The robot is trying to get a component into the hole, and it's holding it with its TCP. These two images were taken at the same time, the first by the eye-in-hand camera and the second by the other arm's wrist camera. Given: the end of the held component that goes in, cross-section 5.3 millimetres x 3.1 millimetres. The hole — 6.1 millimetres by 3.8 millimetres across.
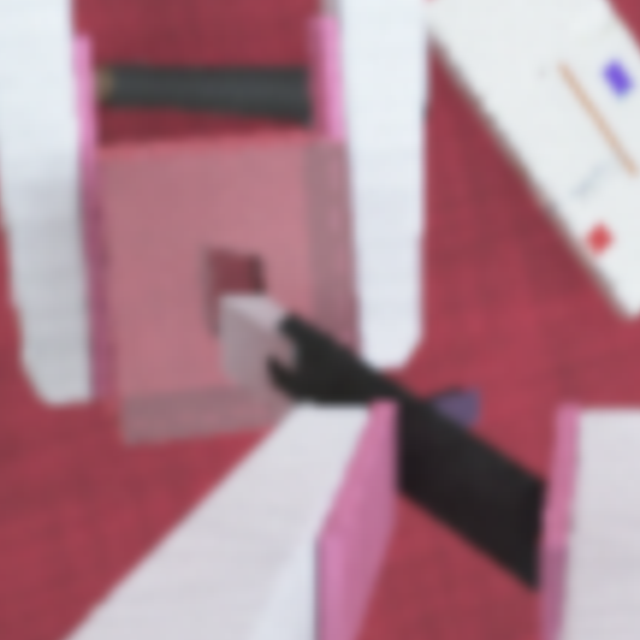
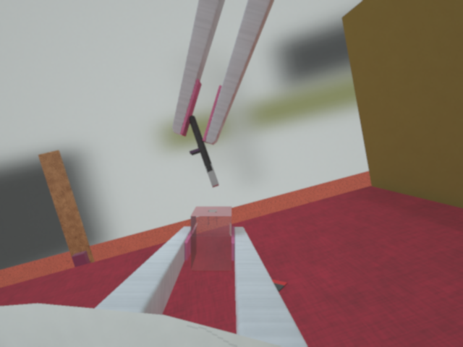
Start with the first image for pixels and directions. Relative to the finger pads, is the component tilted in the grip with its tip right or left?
left

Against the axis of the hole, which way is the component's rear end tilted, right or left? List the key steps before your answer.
Tip at (240, 327)
30 mm back along its center line: (501, 509)
If it were straight, that would be at (313, 387)
The difference has a component of 200.3 px right
At about 18.4 px/mm, that's 200.3 / 18.4 = 10.9 mm
Its rear end leans asin(10.9 / 30) = 21° that way, so its tip points left
Answer: right

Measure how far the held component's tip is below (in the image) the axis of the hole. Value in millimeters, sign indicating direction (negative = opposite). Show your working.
Tip at (240, 327), hole at (238, 290)
Gap along the axis ≈ 10.9 mm
Pushed straight in, it lands at (220, 310)
Its miss has a component of 19.9 px down in the image
Scale that way ≈ 14.66 px/mm
Offset = 19.9 / 14.66 = 1.4 mm
Answer: 1.4

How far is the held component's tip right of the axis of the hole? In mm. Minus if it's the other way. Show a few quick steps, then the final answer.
Tip at (240, 327), hole at (238, 290)
Gap along the axis ≈ 10.9 mm
Pushed straight in, it lands at (220, 310)
Its miss has a component of 17.3 px left
Scale that way ≈ 14.64 px/mm
Offset = 17.3 / 14.64 = 1.2 mm
Answer: -1.2

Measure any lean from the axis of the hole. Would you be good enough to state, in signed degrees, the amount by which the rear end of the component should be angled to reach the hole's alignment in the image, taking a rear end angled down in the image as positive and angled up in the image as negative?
-14°

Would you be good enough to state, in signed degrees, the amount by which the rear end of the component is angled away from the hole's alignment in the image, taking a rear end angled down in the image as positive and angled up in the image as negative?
+14°

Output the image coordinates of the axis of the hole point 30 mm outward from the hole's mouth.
(304, 337)

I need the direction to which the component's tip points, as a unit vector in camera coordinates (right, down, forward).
[-0.60, -0.21, 0.78]

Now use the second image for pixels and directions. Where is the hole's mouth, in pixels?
(212, 210)

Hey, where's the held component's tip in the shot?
(215, 185)

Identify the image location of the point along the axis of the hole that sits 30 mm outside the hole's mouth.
(212, 142)

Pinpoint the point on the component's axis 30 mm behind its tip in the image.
(194, 125)

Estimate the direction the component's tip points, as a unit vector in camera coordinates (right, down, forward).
[0.34, 0.92, -0.19]

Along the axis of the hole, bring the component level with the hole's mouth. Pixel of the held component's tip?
(215, 210)

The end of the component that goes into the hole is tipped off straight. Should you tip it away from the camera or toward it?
away
